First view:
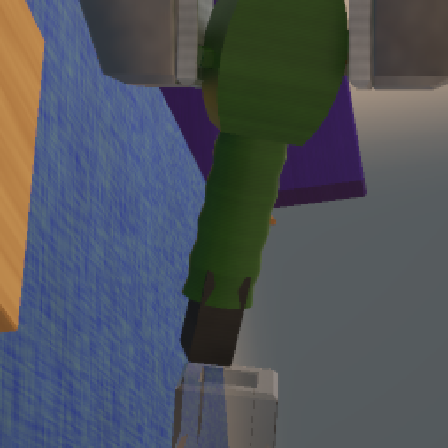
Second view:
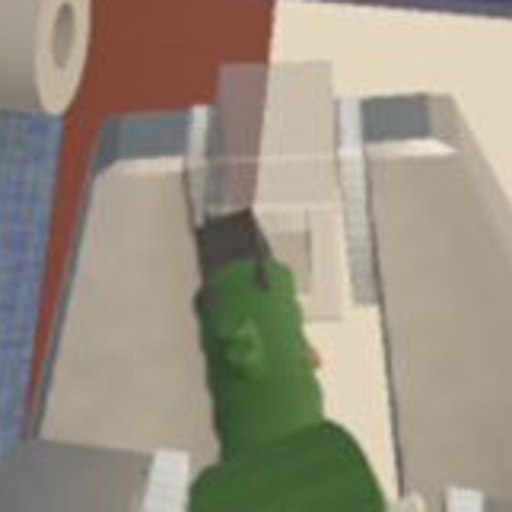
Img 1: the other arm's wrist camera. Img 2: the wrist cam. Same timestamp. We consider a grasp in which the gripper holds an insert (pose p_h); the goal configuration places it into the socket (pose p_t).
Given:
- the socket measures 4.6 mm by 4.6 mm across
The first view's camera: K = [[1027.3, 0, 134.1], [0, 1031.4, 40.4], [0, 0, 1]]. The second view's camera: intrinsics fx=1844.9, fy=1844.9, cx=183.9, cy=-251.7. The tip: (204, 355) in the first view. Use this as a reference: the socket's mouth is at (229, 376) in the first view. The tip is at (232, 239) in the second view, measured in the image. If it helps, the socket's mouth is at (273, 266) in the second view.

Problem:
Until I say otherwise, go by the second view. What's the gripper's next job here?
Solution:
Tilt the insert's tail end 10° to the left and 7° toward the viewer, pivoting on its tip. Twist it 18° clockwise, as seen from its tail end. Shift the insert 2.7 mm to the right and 2.2 mm away from the viewer. Then guide it straight in.
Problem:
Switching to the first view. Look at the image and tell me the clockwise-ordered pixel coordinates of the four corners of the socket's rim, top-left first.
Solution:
(205, 366), (255, 372), (254, 386), (201, 380)
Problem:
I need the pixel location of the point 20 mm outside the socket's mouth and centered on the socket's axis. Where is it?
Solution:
(243, 148)
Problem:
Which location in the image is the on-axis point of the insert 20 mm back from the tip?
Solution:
(252, 143)
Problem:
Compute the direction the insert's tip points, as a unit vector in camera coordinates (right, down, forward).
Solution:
[-0.20, 0.97, 0.12]
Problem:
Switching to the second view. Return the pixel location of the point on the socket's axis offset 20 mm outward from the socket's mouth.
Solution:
(265, 453)
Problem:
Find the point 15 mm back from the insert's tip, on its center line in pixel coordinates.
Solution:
(265, 398)
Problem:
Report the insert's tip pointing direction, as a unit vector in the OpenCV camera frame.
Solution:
[-0.10, -0.35, 0.93]
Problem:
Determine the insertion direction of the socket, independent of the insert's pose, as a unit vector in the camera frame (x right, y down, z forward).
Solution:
[0.07, -0.24, 0.97]
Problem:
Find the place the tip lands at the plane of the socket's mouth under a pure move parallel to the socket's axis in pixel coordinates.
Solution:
(233, 232)
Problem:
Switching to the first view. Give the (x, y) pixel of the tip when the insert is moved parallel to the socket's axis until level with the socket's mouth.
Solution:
(203, 365)
